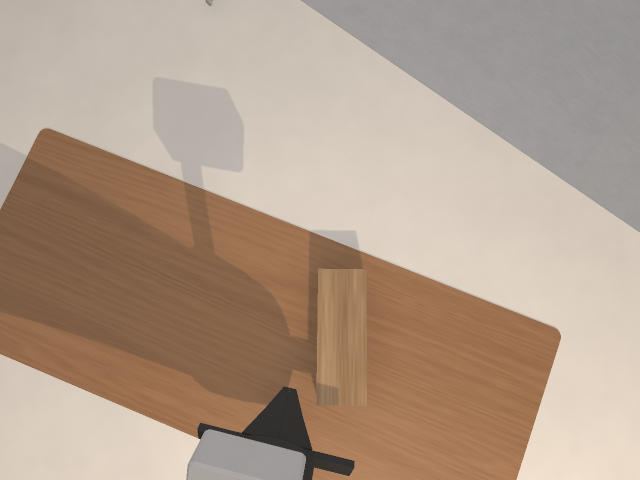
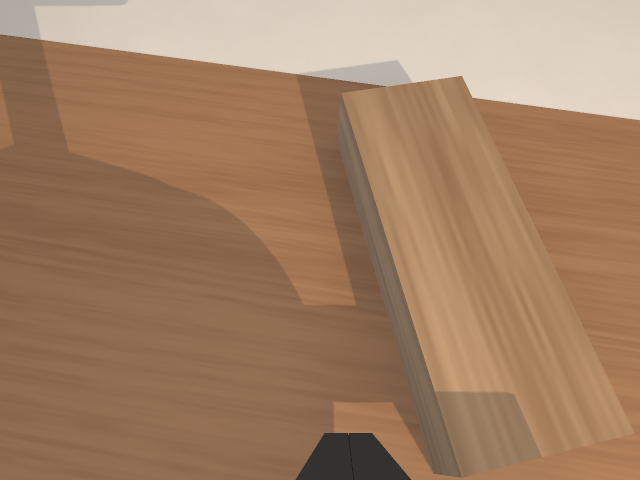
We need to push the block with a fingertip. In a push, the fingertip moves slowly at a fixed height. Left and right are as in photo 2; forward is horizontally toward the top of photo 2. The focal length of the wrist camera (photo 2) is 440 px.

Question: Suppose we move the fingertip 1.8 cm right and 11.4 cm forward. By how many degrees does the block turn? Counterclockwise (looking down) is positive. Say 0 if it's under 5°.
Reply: -11
